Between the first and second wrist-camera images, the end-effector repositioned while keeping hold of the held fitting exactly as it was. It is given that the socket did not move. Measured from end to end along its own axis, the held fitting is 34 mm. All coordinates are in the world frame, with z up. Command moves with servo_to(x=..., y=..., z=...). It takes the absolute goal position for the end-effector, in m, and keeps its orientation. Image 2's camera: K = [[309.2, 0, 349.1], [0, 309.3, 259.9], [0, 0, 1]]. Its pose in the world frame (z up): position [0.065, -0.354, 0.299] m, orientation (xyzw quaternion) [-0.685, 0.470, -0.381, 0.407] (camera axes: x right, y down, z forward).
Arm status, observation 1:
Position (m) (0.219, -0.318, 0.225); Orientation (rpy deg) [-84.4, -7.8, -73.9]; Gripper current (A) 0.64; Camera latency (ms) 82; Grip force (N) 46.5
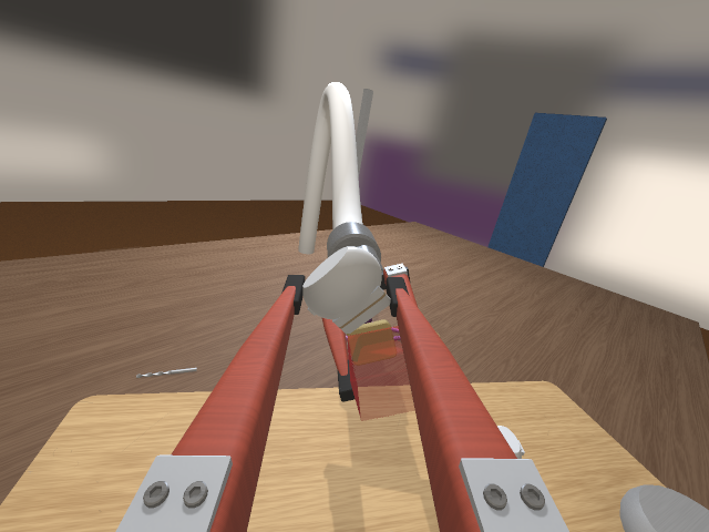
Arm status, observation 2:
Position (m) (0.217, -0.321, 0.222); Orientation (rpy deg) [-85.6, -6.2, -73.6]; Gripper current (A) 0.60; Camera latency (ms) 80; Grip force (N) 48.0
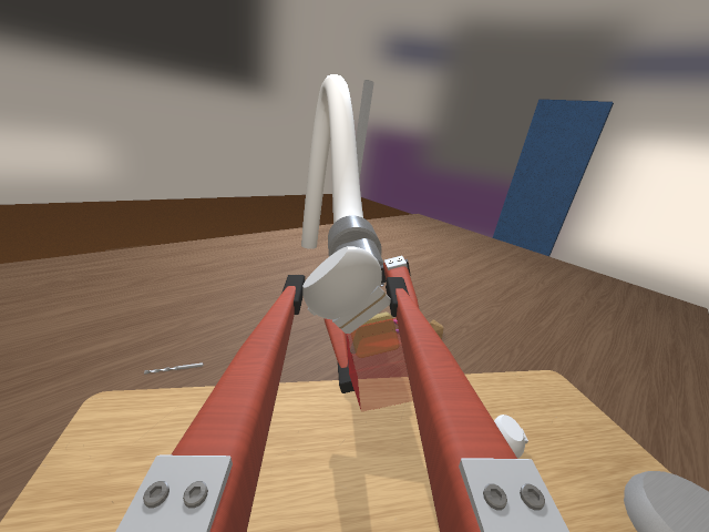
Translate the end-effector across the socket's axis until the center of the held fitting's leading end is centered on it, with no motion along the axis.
servo_to(x=0.211, y=-0.325, z=0.222)
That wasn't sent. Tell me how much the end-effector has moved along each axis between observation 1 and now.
(-0.002, -0.003, -0.003)
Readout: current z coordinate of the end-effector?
0.222 m
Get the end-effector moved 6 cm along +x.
servo_to(x=0.277, y=-0.321, z=0.222)
